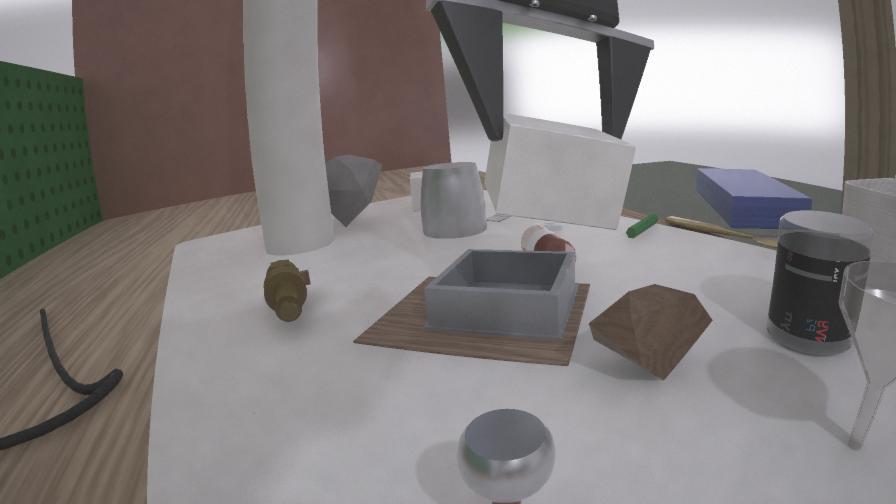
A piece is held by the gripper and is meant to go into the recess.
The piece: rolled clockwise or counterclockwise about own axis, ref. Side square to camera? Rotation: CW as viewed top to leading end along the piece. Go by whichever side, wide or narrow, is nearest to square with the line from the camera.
Counterclockwise
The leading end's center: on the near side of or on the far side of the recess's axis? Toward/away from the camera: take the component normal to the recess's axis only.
Near side
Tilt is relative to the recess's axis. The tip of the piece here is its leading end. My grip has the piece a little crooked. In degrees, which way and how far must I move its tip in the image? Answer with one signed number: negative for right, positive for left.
-13°
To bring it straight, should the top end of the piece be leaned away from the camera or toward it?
Lean it 3 degrees away from the camera.
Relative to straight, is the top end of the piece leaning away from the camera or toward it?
It leans 3 degrees toward the camera.
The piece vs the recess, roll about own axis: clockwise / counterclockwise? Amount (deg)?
Counterclockwise, 22°
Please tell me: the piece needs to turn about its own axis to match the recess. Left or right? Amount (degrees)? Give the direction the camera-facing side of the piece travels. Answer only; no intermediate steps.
Left, 22°
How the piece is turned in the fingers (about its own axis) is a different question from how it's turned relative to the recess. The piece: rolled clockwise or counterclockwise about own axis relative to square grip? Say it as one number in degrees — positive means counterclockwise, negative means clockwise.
-18
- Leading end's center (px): (545, 204)
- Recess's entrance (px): (506, 268)
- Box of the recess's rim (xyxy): [435, 251, 567, 290]
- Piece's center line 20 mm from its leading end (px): (552, 165)
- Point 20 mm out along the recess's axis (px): (504, 232)
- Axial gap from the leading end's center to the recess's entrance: 36.1 mm
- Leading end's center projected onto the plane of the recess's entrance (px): (547, 272)
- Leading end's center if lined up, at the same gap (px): (502, 202)
